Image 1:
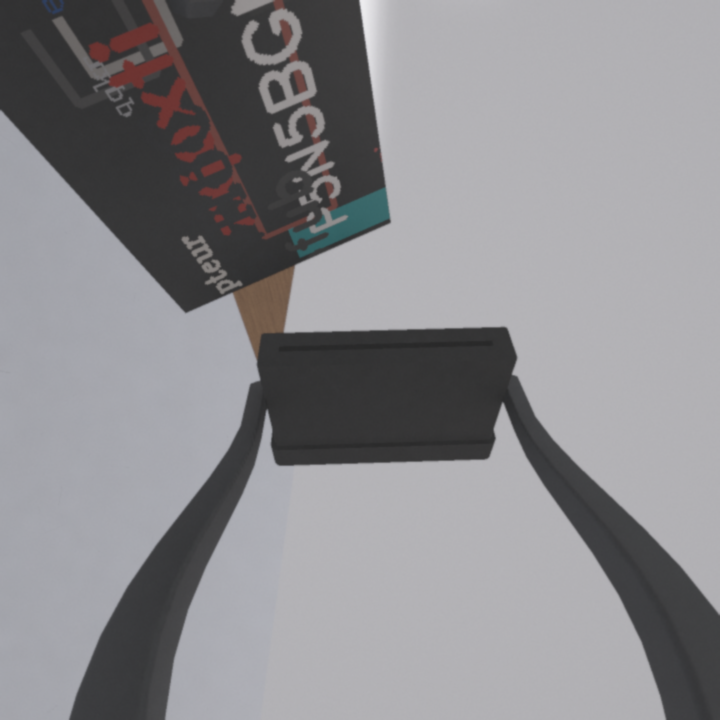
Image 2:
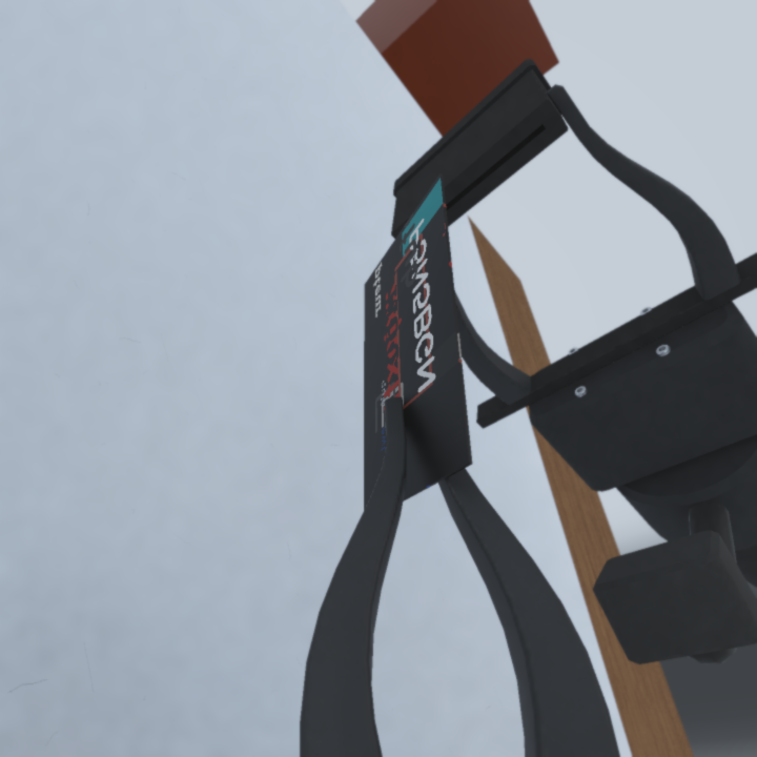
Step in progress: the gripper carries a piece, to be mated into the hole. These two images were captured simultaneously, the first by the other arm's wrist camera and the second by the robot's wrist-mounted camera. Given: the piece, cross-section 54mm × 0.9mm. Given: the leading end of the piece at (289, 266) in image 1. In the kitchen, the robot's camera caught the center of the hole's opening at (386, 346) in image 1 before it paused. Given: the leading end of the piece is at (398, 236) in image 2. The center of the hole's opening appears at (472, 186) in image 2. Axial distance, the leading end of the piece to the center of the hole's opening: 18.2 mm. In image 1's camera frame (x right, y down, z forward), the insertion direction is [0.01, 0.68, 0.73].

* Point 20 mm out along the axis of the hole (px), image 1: (389, 284)
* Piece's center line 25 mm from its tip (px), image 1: (253, 190)
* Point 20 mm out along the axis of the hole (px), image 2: (475, 213)
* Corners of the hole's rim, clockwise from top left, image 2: (410, 234), (541, 125), (544, 129), (414, 237)
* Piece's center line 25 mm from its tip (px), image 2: (400, 297)
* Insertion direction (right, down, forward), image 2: [0.08, -0.68, 0.72]
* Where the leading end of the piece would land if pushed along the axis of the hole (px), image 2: (401, 210)
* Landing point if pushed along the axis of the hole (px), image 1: (296, 322)

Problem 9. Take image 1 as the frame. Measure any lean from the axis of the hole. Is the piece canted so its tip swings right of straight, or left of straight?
Right

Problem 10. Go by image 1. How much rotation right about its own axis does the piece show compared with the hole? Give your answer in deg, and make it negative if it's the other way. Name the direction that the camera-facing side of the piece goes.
20

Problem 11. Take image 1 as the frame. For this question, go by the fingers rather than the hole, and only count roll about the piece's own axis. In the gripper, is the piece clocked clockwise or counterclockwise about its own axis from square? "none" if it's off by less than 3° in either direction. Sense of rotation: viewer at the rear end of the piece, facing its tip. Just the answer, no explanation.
Clockwise

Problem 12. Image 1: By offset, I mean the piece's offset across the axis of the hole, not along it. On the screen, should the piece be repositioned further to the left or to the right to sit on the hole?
It should be repositioned further to the right.

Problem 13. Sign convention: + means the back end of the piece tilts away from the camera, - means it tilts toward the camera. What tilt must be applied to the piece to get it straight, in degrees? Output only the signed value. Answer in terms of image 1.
+16

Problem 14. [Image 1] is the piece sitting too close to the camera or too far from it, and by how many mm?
too far from the camera, 10.5 mm

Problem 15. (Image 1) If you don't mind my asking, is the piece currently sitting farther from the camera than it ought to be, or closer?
farther
